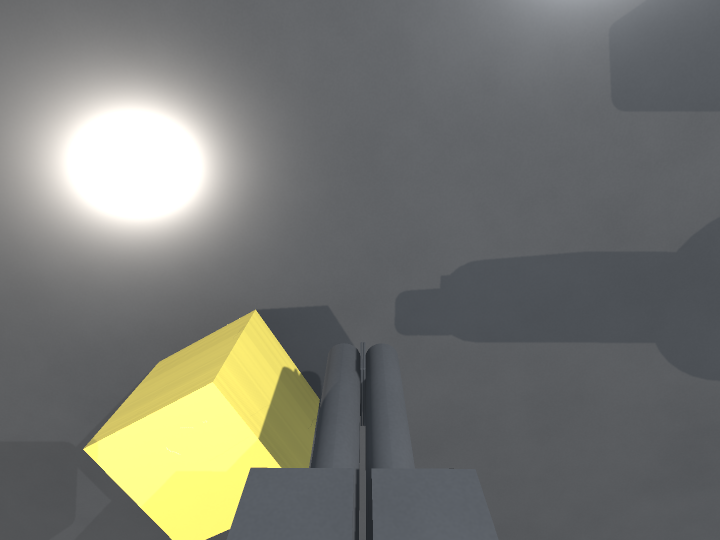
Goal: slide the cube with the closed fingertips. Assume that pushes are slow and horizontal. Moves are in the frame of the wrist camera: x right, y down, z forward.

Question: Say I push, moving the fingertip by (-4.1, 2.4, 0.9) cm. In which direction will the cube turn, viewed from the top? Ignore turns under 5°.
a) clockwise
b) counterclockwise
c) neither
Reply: c
